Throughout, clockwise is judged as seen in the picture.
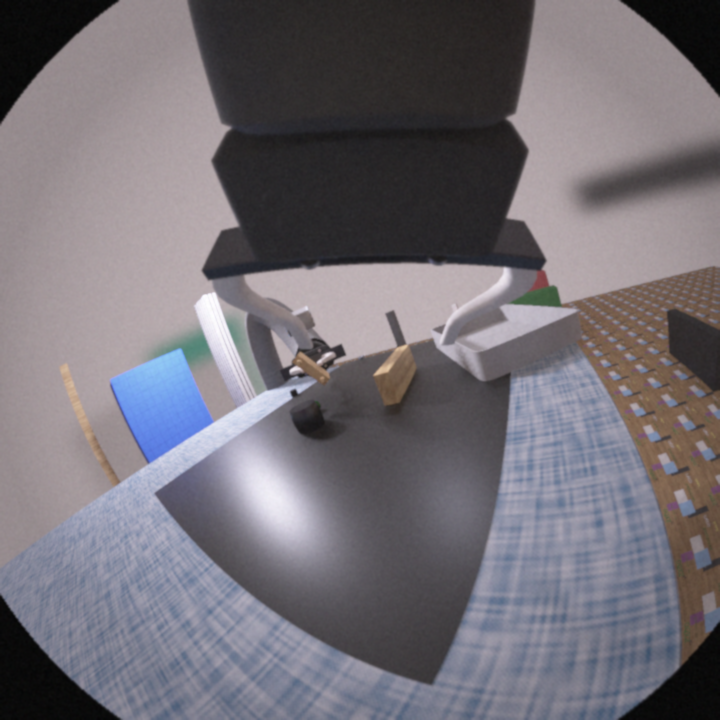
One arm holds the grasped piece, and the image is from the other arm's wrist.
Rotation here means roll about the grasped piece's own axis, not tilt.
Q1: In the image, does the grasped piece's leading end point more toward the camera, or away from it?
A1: toward
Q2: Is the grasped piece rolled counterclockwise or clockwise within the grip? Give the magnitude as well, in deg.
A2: 30° counterclockwise
